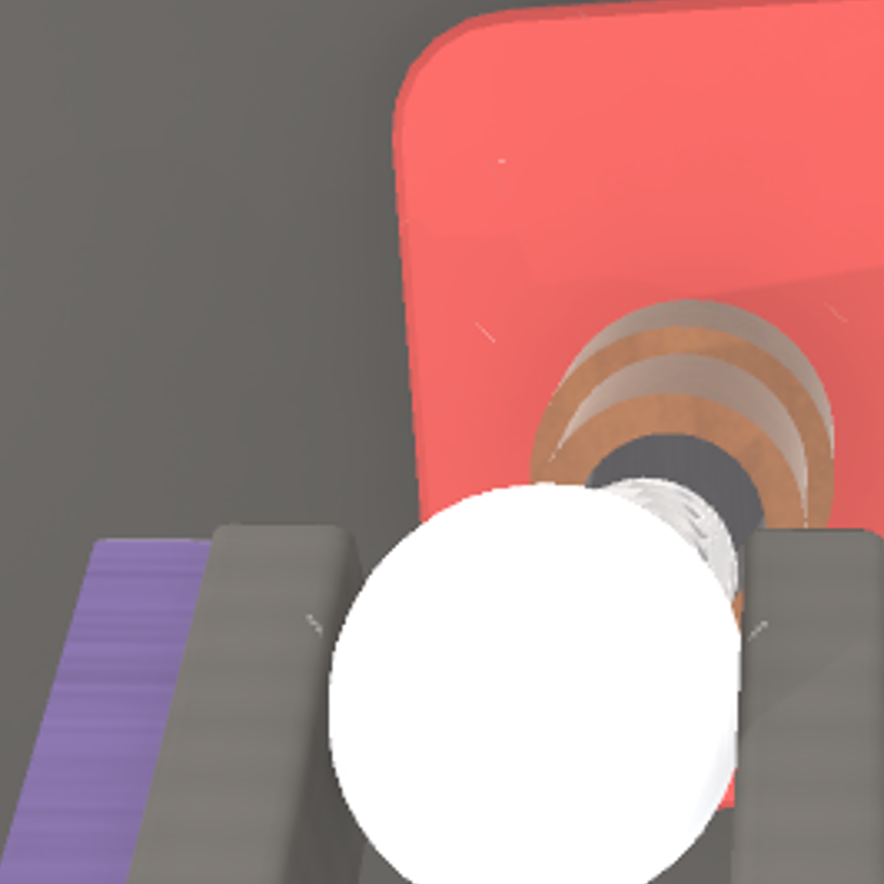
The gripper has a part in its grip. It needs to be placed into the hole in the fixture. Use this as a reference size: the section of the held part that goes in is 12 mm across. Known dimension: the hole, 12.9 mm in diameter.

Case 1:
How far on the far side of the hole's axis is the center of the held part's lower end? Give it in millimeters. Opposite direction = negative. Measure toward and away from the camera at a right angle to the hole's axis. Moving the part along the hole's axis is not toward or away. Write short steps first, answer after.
Leading end at [648, 567], hole at [669, 528]
Gap along the axis ≈ 8.1 mm
Pushed straight in, it lands at [658, 531]
Its miss has a component of 5.9 px farther from the camera
Scale that way ≈ 14.79 px/mm
Offset = 5.9 / 14.79 = 0.4 mm
=> 0.4
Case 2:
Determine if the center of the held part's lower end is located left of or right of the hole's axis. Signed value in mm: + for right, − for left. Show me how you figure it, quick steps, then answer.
Leading end at [648, 567], hole at [669, 528]
Gap along the axis ≈ 8.1 mm
Pushed straight in, it lands at [658, 531]
Its miss has a component of 9.4 px left
Scale that way ≈ 14.98 px/mm
Offset = 9.4 / 14.98 = 0.6 mm
=> -0.6
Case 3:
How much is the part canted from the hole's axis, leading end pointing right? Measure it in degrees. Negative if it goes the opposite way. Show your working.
Leading end at [648, 567]
30 mm back along its center line: [515, 725]
If it were straight, that would be at [599, 748]
The difference has a component of 87.3 px left
At about 20.14 px/mm, that's 87.3 / 20.14 = 4.3 mm
Its rear end leans asin(4.3 / 30) = 8° that way, so its leading end points right
=> 8
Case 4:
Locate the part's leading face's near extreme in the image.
[671, 480]
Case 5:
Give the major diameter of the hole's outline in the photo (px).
192 px
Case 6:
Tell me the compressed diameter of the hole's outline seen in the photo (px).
188 px
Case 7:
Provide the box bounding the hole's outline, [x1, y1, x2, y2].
[573, 433, 765, 622]
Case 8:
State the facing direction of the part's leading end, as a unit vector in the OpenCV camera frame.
[0.14, -0.01, 0.99]
